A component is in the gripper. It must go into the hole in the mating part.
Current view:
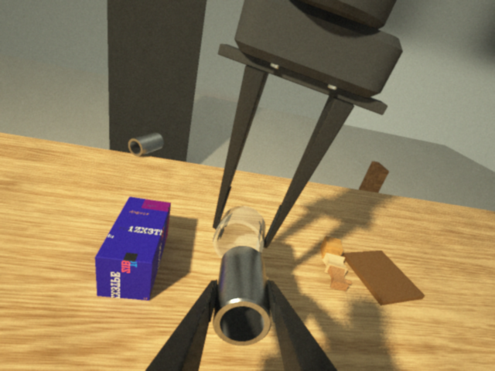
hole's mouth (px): (237, 243)
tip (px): (242, 265)
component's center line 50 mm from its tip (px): (242, 317)
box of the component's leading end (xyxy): [220, 245, 264, 283]
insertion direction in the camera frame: [0.12, -0.31, 0.94]
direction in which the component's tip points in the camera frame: [-0.01, -0.31, 0.95]
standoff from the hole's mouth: 14 mm
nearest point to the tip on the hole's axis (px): (234, 253)
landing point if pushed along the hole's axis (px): (245, 254)
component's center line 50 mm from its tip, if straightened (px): (229, 316)
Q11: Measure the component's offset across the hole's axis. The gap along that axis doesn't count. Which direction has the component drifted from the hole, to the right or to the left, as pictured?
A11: It has drifted to the right.
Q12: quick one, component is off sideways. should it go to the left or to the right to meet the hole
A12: to the left
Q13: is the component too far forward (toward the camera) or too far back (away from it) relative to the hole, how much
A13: too far back, 7 mm
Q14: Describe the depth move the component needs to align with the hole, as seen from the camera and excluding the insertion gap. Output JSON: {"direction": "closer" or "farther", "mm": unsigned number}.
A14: {"direction": "closer", "mm": 7}
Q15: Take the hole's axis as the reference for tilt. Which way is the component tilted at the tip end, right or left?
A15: Left
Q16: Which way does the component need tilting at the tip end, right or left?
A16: Right
